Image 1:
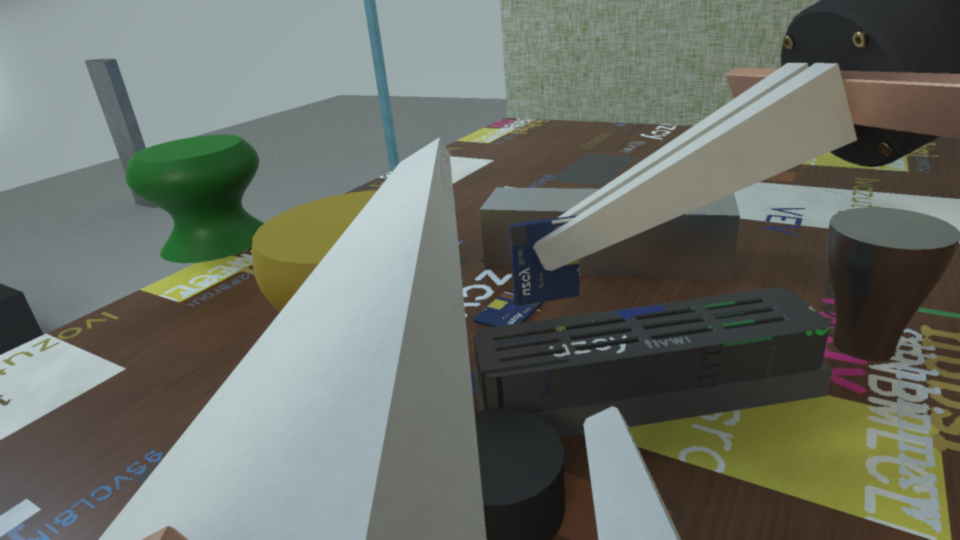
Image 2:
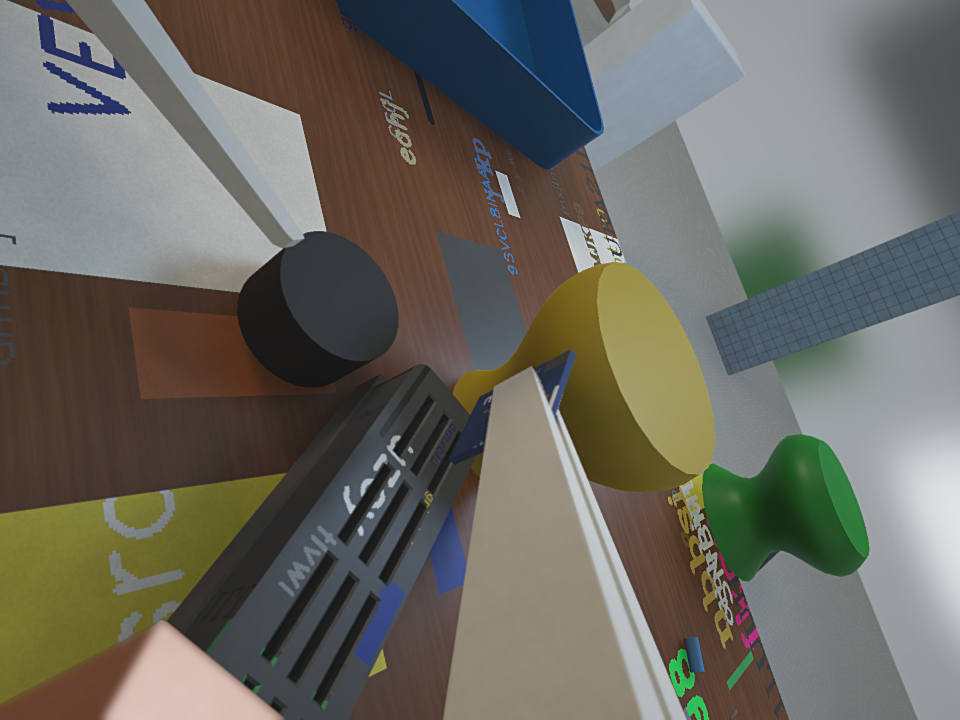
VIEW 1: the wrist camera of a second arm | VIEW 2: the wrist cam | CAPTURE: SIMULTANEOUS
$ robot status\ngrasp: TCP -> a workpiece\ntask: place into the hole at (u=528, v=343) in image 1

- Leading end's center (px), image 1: (546, 300)
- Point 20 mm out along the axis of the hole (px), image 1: (525, 298)
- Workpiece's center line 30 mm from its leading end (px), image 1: (545, 225)
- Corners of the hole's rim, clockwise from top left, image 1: (496, 346), (558, 337), (560, 341), (497, 350)
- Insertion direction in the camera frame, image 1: [0.08, 0.89, 0.44]
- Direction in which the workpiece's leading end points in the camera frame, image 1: [0.07, 0.87, 0.50]
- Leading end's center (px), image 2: (466, 429)
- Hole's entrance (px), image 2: (432, 442)
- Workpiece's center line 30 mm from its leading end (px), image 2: (556, 385)
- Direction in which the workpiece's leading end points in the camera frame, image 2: [-0.69, 0.40, 0.60]
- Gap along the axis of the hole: 20 mm
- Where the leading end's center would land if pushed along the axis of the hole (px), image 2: (414, 450)
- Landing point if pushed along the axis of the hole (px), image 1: (548, 346)
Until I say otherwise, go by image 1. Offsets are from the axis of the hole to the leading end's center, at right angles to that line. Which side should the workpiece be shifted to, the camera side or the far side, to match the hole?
The far side, 2 mm.
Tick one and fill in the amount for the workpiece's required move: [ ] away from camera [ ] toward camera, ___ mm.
Away from camera, 2 mm
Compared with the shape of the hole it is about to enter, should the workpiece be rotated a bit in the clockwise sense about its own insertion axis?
Yes
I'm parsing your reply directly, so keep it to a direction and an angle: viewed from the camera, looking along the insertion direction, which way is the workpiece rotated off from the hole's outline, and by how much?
counterclockwise 2°
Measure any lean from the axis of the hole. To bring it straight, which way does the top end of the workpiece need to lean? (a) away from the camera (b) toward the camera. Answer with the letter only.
a
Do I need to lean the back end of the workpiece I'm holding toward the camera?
No.
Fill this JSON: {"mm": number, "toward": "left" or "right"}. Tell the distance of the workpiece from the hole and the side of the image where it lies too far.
{"mm": 8, "toward": "right"}
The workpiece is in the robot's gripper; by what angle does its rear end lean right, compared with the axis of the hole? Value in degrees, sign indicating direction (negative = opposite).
1
